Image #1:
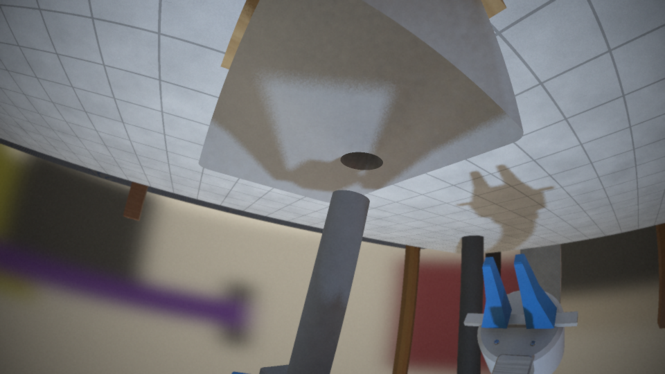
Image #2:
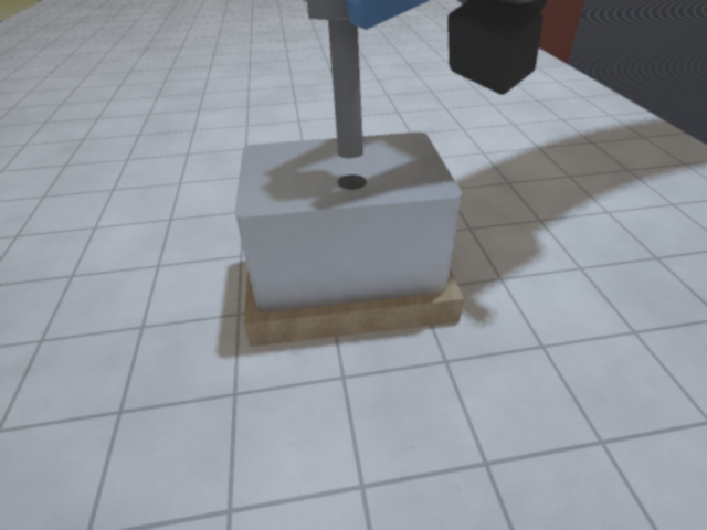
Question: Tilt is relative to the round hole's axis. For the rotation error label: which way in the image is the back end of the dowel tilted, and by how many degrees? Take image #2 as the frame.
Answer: Left, 2°
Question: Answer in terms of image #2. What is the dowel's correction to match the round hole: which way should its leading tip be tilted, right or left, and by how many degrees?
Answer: Left, 2 degrees
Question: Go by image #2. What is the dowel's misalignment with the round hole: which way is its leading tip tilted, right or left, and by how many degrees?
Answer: Right, 2 degrees
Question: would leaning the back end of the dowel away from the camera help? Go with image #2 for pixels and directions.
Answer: no
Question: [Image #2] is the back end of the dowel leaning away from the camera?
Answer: yes
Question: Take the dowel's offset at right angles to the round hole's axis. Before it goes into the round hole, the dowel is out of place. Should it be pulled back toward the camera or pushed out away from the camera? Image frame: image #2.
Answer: Pulled back
